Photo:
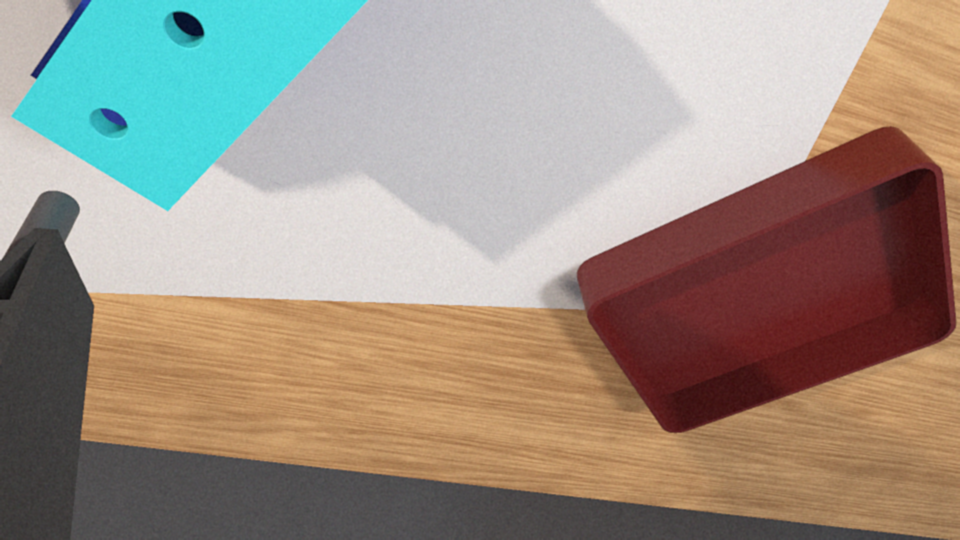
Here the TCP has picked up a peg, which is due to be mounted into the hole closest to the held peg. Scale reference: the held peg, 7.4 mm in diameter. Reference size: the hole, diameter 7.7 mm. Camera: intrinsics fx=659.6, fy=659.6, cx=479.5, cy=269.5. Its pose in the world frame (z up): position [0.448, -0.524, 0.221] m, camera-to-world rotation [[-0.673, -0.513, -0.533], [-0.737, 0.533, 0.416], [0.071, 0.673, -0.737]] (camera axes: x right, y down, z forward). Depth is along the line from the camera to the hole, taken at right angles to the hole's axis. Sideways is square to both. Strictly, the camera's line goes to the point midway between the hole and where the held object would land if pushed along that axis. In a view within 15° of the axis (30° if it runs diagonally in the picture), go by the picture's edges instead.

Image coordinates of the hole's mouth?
(109, 124)
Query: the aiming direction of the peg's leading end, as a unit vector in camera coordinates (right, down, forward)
[-0.14, -0.67, 0.73]
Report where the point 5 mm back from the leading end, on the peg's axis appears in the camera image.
(50, 221)
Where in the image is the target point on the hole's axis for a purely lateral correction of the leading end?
(57, 200)
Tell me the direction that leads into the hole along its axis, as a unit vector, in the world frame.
[0.00, 0.00, -1.00]
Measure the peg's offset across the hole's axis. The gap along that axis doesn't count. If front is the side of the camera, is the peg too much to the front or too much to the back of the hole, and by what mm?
Too much to the back, 1 mm.
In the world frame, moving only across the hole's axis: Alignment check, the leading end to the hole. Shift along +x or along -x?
+x
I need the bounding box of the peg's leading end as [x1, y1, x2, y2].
[37, 190, 80, 220]
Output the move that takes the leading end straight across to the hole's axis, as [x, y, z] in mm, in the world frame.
[0.7, -1.0, 0.0]
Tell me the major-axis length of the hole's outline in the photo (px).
40
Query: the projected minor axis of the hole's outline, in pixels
27
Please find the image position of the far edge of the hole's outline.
(101, 135)
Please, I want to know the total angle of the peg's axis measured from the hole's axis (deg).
4
